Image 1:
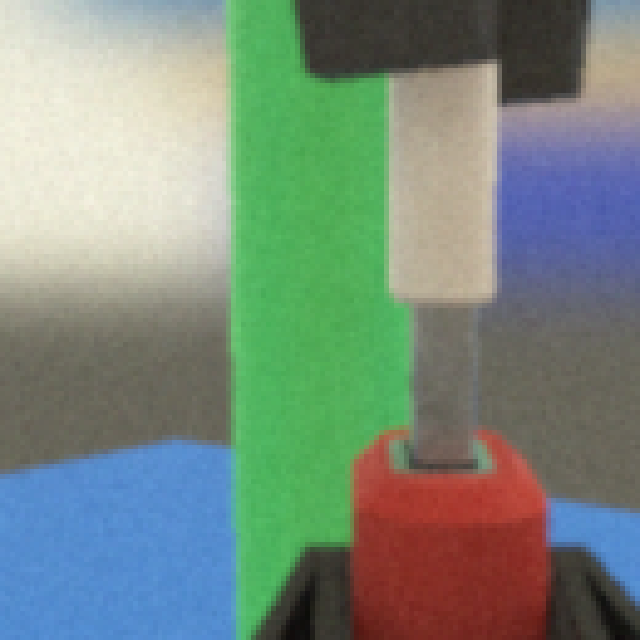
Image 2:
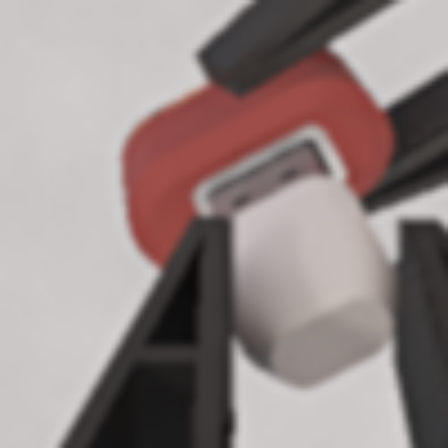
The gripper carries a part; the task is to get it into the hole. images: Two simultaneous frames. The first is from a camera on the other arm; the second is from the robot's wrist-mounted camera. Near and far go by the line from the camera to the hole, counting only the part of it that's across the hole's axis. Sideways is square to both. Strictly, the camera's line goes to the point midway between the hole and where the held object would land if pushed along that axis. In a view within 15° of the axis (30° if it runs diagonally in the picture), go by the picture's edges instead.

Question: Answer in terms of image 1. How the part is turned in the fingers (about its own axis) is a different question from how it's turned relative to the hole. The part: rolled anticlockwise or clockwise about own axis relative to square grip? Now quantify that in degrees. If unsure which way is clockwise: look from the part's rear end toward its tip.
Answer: 28° anticlockwise
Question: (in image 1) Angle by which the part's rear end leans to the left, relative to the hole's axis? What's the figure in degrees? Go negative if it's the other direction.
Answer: 0
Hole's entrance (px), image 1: x=439, y=454
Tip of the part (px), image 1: x=439, y=451
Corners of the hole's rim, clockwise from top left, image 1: x=402, y=440, x=467, y=440, x=480, y=470, x=408, y=470
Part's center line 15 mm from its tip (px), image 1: x=440, y=258
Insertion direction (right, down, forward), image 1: [0.00, 0.99, 0.11]
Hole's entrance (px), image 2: x=269, y=186
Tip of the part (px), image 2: x=267, y=188
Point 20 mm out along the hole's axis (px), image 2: x=301, y=258
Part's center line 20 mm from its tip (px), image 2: x=298, y=261
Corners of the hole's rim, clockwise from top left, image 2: x=203, y=194, x=312, y=135, x=335, y=178, x=227, y=236
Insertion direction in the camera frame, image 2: [-0.09, -0.20, 0.98]
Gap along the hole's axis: 0.000 m
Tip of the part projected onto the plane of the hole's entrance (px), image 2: x=267, y=187
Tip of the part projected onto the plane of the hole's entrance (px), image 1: x=439, y=454
